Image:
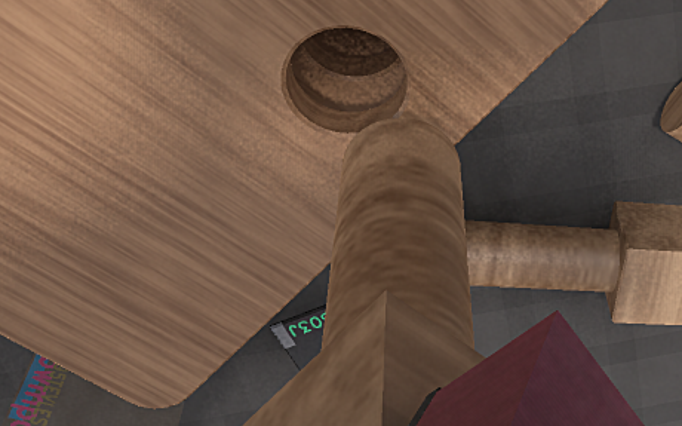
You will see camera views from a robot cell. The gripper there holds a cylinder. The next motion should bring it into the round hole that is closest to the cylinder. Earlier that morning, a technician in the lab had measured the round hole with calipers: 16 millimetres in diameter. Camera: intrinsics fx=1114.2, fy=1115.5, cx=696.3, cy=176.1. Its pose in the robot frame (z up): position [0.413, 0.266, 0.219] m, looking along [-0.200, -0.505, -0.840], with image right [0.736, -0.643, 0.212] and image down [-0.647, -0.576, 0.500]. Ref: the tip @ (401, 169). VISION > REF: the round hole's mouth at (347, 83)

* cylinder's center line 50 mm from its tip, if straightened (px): (396, 422)
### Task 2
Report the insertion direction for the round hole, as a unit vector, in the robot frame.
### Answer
[0.00, 0.00, -1.00]
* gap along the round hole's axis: 9.1 mm
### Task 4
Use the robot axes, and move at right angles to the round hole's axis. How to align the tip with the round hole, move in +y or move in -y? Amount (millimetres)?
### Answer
+y, 11.0 mm
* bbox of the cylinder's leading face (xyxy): [342, 117, 459, 218]
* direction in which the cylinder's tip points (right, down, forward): [-0.22, -0.48, 0.85]
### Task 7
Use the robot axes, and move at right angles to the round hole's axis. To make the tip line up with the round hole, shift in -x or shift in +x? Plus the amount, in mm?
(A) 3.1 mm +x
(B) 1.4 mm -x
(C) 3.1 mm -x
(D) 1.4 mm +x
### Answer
D
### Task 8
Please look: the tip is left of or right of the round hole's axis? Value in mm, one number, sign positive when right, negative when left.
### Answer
+7.9
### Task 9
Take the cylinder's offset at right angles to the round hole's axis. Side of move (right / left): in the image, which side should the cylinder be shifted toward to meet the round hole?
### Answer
Left
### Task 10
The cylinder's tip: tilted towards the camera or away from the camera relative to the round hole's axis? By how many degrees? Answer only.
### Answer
away, 2°
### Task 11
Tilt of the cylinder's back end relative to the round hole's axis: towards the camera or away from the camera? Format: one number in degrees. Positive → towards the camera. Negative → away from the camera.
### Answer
+2
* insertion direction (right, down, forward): [-0.21, -0.50, 0.84]
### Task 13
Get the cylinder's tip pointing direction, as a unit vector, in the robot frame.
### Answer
[-0.02, -0.02, -1.00]
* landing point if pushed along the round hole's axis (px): (402, 137)
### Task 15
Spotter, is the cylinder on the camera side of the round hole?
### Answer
No
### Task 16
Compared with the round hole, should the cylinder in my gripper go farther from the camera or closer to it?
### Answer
It should go closer to the camera.
